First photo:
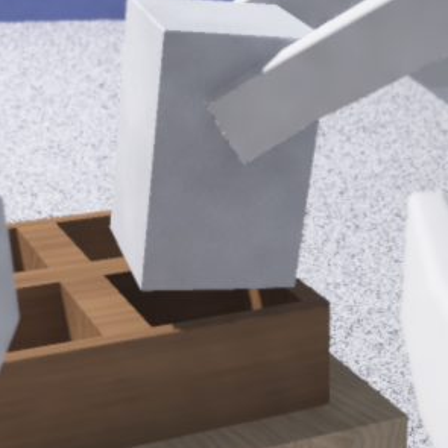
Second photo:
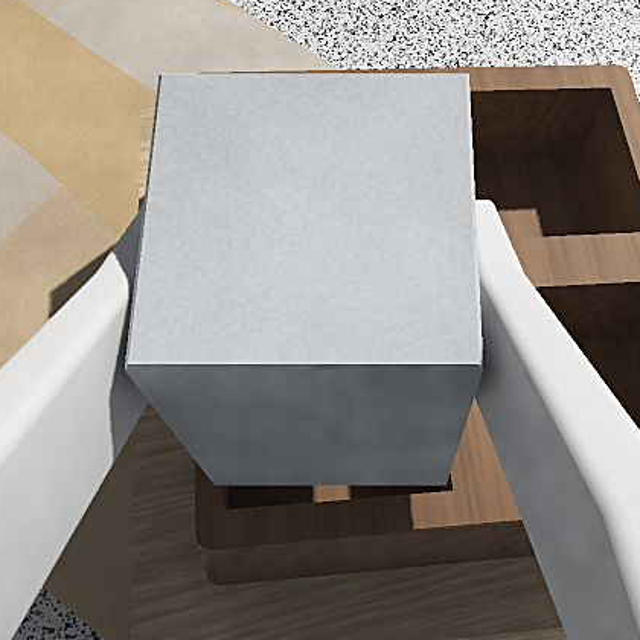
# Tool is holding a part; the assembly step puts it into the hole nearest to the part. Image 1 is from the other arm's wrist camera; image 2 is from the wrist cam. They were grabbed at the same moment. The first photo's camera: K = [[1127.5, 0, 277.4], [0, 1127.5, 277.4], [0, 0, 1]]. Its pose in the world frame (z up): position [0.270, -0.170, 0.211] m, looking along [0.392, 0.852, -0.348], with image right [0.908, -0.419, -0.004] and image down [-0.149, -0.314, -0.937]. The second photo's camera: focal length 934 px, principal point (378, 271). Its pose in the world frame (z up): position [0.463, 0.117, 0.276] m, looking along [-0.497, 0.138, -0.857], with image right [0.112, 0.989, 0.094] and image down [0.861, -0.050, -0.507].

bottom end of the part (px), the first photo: (199, 257)
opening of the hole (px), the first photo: (200, 287)
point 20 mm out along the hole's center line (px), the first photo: (198, 225)
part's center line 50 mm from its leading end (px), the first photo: (216, 97)
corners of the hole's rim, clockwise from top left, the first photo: (103, 275), (240, 253), (303, 301), (151, 327)
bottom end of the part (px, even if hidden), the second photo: (332, 375)
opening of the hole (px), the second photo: (330, 393)
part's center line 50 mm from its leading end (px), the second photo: (318, 277)
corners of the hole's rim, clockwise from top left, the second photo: (217, 304), (422, 293), (453, 490), (223, 509)
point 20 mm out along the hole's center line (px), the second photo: (335, 353)
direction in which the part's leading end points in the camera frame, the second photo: [0.00, 0.41, 0.91]
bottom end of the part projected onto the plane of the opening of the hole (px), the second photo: (330, 393)
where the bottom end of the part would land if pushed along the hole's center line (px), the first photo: (200, 287)
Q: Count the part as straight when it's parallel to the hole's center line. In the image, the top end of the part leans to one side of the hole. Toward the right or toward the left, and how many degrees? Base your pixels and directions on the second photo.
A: Toward the left, 5°
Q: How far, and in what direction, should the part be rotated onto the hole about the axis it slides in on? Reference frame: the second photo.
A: 6 degrees counterclockwise
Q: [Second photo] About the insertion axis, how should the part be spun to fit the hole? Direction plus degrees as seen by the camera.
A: CCW 6°
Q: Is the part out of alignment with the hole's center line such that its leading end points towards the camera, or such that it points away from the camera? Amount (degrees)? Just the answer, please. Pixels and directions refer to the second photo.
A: away, 7 deg
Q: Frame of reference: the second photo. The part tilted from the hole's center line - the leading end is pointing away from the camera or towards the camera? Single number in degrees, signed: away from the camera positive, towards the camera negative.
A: 7
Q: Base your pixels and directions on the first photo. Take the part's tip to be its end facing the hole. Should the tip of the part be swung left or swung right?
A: It should be swung right.
